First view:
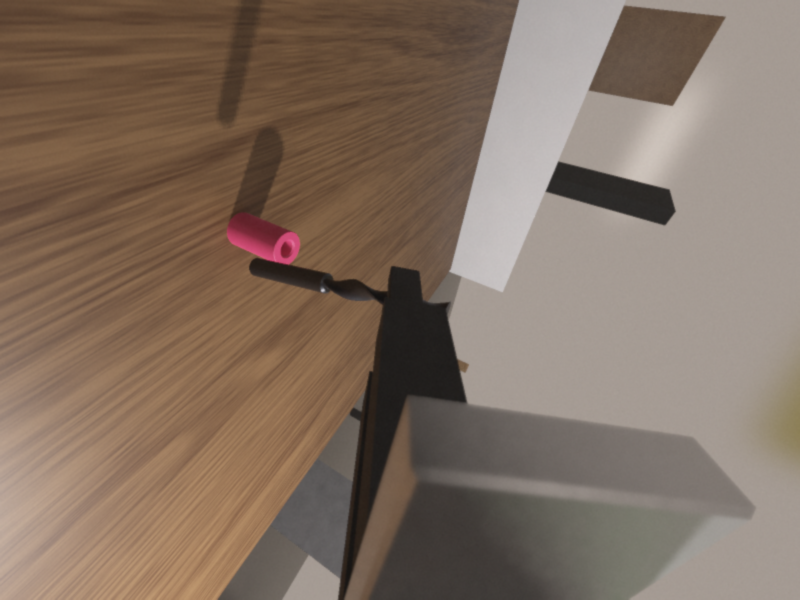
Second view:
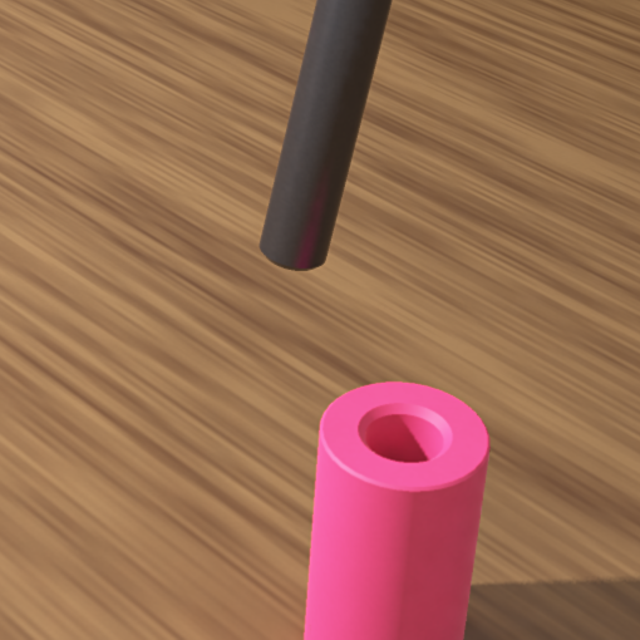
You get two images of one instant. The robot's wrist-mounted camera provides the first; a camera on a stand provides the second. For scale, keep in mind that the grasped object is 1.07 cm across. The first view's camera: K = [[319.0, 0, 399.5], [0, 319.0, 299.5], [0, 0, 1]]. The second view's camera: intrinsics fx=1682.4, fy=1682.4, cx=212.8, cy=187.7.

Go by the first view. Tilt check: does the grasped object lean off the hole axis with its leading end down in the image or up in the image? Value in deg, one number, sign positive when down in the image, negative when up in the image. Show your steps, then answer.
Leading end at (255, 266)
50 mm back along its center line: (326, 283)
If it were straight, that would be at (327, 300)
The difference has a component of 15.6 px up in the image
At about 1.94 px/mm, that's 15.6 / 1.94 = 8.0 mm
Its back end leans asin(8.0 / 50) = 9° that way, so its leading end points down in the image
Answer: +9
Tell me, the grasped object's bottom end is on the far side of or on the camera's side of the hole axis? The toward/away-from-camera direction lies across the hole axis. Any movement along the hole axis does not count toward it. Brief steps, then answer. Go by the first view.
The first view: leading end at (255, 266), hole at (287, 249)
The second view: leading end at (291, 257), hole at (405, 432)
Let g be the gap along the axis, d the offset away from the first view's camera, and s the offset downward in the first view
s ≈ 18.0 mm
In the first view it looks -12.0 mm out along the axis: 0.79 g + 0.61 d - 0.03 s = -12.0
In the second view it looks 24.5 mm out along the axis: 0.78 g - 0.62 d - 0.05 s = 24.5
Solving: g = 8.7 mm, d = -30.0 mm
Answer: Camera's side
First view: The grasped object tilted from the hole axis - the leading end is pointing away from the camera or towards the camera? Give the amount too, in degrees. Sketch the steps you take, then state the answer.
If it were straight, the grasped object would be seen about 49° from end-on
It's seen about 42° from end-on
Its back end leans 49 - 42 = 7° towards the camera, so its leading end points away from the camera
Answer: 7° away
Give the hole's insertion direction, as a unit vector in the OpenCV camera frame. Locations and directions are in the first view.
[-0.88, -0.38, 0.29]
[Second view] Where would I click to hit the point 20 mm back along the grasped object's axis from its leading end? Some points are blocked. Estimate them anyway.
(319, 141)
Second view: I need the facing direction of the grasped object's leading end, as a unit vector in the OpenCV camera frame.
[-0.20, 0.89, 0.41]
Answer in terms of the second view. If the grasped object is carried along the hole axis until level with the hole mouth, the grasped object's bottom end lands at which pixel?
(288, 304)
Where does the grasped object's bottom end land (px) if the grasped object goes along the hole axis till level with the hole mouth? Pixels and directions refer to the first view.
(244, 261)
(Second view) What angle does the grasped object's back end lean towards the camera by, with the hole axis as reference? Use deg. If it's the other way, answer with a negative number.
-7
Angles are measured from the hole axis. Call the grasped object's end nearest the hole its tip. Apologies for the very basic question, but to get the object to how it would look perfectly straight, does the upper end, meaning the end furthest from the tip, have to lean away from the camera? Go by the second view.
No
